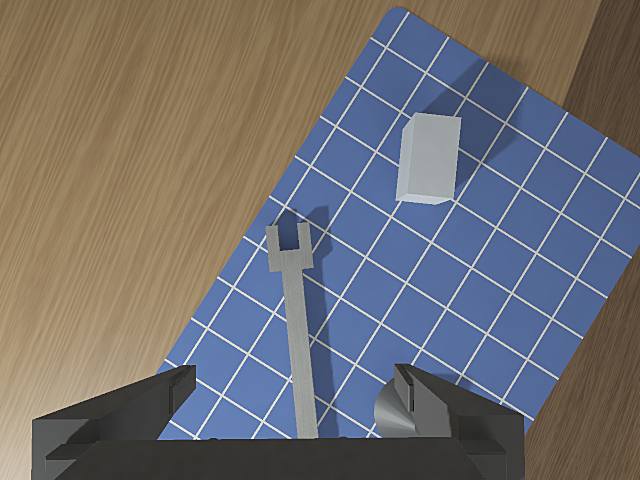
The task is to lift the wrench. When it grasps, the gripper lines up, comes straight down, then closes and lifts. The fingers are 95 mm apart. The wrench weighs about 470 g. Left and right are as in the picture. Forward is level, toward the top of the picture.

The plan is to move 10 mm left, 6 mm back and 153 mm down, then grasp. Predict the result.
It's held firmly, and lifts cleanly.

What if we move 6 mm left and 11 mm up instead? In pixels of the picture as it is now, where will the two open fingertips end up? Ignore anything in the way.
[173, 386] and [386, 385]

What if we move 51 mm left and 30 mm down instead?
[128, 354] and [293, 353]
